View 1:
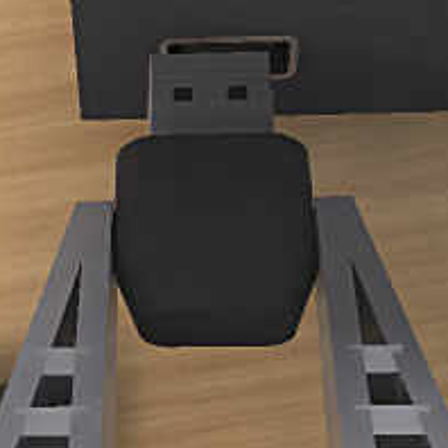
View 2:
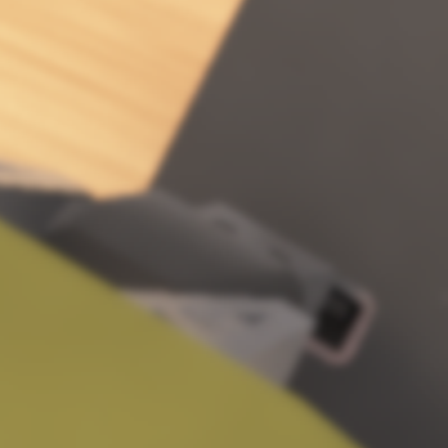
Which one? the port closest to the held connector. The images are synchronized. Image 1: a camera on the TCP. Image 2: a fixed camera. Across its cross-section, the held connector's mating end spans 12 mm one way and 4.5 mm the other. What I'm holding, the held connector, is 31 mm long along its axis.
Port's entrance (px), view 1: [228, 59]
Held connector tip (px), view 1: [209, 66]
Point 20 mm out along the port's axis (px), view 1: [240, 215]
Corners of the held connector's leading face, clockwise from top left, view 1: [148, 53], [269, 49], [268, 79], [151, 82]
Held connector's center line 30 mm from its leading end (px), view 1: [216, 321]
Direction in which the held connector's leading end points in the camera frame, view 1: [0.04, -0.74, 0.67]
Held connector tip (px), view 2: [268, 259]
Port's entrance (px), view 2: [291, 292]
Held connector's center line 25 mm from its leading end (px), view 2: [139, 283]
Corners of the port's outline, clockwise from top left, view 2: [243, 228], [367, 304], [340, 356], [216, 280]
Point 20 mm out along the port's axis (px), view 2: [195, 319]
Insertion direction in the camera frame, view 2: [0.55, -0.07, 0.83]
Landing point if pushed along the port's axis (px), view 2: [282, 255]
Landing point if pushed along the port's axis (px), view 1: [207, 44]
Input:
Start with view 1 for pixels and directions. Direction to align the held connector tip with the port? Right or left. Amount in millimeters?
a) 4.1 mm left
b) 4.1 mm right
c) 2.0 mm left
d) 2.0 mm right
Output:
d
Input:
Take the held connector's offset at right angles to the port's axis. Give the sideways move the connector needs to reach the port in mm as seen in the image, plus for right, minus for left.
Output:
+2.0 mm
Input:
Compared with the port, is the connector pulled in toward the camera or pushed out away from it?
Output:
Pulled in
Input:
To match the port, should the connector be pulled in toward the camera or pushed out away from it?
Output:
Pushed out
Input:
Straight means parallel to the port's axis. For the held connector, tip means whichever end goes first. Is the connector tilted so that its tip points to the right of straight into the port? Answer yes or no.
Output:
yes
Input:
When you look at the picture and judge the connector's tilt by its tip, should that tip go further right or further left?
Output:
The tip should go further left.
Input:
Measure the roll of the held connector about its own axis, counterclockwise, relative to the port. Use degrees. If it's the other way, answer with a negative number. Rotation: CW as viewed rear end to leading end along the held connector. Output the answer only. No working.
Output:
2
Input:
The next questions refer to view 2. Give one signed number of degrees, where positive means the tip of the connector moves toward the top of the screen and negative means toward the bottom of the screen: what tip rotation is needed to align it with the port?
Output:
2
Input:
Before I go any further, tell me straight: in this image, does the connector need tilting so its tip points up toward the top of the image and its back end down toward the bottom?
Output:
Yes
